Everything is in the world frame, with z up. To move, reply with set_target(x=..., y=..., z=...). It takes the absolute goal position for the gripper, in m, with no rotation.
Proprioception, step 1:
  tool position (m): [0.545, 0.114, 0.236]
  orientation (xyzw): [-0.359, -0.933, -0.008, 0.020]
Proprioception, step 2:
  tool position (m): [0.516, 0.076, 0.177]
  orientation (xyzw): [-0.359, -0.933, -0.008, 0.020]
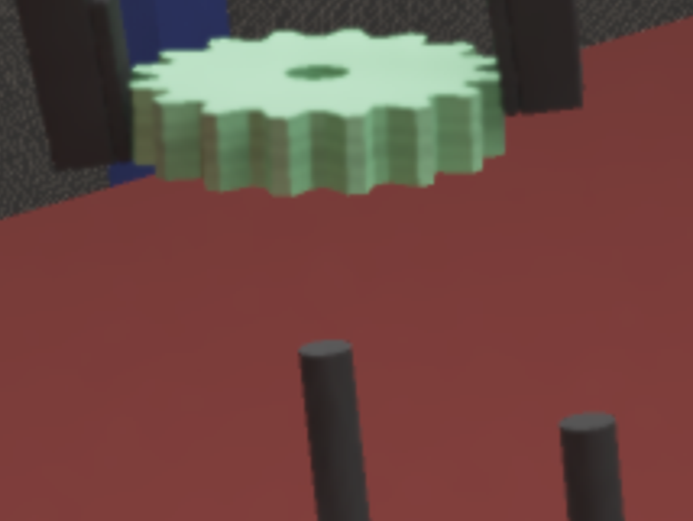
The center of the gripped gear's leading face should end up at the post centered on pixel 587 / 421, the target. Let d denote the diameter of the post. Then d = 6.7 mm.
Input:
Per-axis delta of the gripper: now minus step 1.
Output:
[-0.029, -0.038, -0.059]
